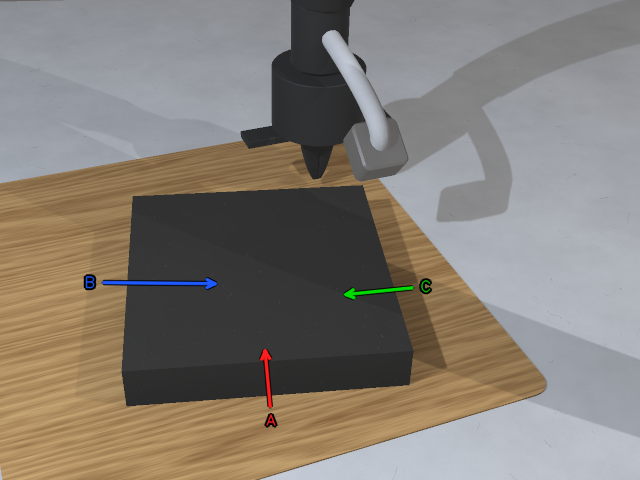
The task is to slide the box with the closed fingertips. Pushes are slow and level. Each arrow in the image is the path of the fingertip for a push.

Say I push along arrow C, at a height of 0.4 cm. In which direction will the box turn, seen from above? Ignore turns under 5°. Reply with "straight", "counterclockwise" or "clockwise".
straight
